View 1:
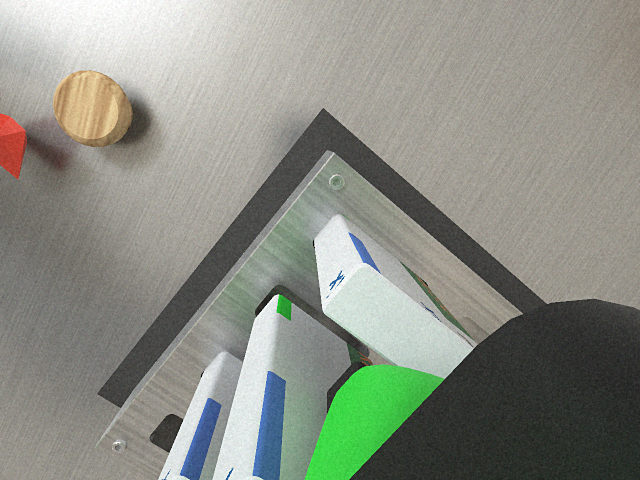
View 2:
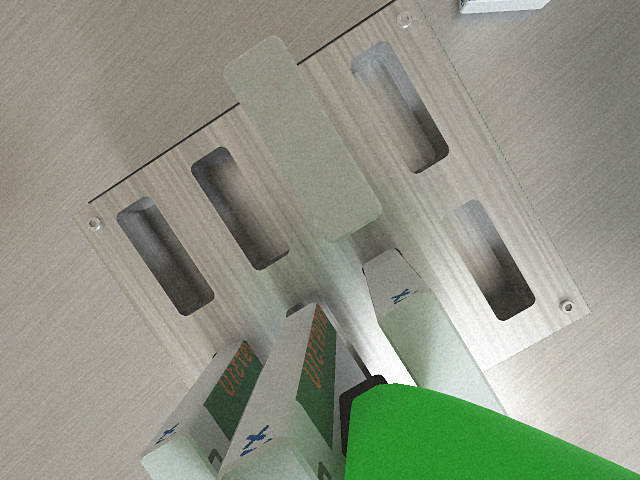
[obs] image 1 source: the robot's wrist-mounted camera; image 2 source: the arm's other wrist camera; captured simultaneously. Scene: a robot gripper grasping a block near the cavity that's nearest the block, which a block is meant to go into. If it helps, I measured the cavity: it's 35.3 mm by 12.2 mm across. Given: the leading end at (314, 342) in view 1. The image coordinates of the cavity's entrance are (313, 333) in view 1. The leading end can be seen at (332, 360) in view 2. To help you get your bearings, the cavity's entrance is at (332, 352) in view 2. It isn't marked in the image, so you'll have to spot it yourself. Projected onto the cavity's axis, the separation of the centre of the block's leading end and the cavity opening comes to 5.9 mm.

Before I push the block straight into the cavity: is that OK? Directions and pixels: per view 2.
Yes. It's lined up and straight, so guide it straight in.
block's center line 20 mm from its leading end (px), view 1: (317, 385)
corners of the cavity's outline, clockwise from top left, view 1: (278, 281), (372, 351), (346, 380), (251, 313)
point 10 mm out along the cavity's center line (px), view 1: (314, 350)
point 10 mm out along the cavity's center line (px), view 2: (331, 367)
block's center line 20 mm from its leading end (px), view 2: (329, 397)
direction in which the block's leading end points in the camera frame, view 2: [0.02, -0.13, 0.99]
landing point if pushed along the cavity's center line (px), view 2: (332, 352)
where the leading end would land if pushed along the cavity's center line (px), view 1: (313, 332)

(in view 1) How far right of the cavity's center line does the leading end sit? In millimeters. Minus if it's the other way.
0
